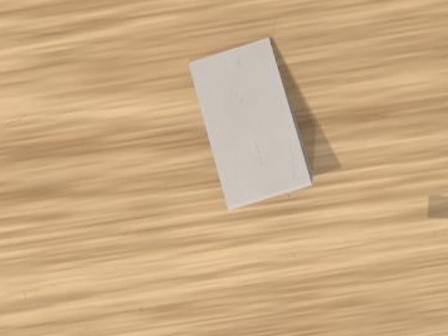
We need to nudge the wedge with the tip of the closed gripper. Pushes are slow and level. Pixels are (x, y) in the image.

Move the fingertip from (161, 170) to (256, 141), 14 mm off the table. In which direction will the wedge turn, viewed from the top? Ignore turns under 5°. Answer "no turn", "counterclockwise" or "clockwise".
no turn

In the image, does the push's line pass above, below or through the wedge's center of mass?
Through it

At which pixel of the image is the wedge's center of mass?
(256, 139)
